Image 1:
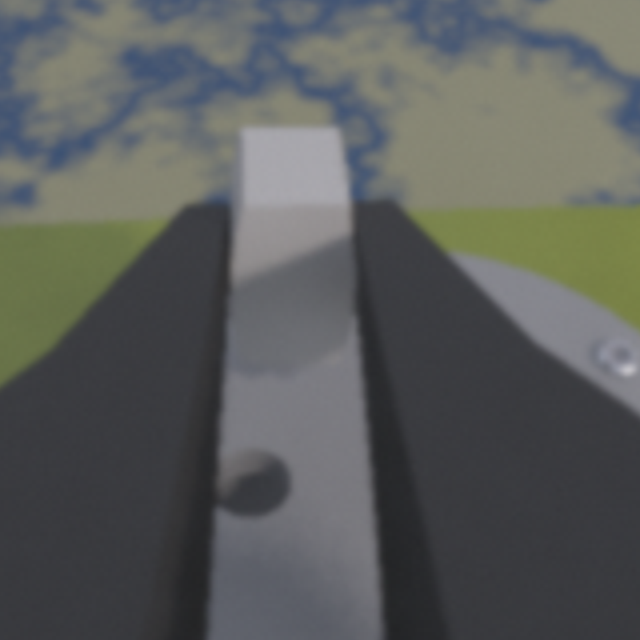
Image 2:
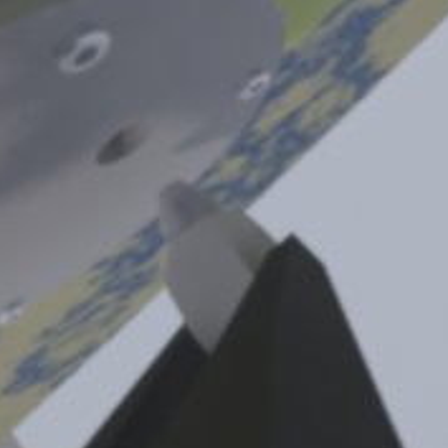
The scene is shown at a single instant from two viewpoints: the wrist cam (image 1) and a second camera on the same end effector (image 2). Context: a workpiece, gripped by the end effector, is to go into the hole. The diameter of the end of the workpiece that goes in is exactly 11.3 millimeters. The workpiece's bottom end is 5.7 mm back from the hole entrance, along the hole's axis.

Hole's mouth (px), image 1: [250, 482]
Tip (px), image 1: [287, 368]
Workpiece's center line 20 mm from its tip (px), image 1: [290, 270]
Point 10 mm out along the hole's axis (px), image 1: [247, 441]
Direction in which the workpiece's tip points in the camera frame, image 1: [0.04, 0.68, 0.73]
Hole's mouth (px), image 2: [126, 142]
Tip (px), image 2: [169, 187]
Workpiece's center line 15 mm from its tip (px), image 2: [217, 257]
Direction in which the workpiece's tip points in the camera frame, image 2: [-0.60, -0.77, 0.20]
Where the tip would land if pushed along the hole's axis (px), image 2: [151, 162]
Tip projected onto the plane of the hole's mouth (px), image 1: [288, 393]
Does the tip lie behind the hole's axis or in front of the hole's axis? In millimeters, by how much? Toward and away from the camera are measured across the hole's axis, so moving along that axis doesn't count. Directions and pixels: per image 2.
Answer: Behind, 16.5 mm
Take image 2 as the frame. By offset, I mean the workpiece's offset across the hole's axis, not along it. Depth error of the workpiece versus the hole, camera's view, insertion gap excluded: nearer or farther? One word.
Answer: farther
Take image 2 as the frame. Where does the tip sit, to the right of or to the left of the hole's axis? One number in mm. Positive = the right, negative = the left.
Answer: 1.5
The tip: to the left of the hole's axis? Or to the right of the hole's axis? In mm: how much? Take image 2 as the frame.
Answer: Right, 1.5 mm
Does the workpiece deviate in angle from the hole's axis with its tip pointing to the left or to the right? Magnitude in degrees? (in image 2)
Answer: Right, 1°
